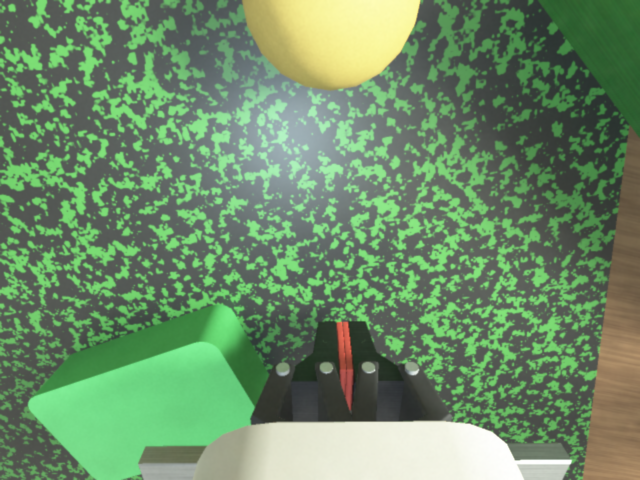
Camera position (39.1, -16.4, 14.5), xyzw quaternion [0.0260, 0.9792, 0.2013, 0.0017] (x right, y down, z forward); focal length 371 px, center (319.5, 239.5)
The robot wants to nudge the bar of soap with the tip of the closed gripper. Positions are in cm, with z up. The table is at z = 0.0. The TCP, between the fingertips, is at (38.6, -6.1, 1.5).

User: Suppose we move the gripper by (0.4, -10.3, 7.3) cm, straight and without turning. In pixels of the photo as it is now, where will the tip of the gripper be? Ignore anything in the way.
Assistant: (322, 85)

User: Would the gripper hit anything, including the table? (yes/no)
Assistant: no
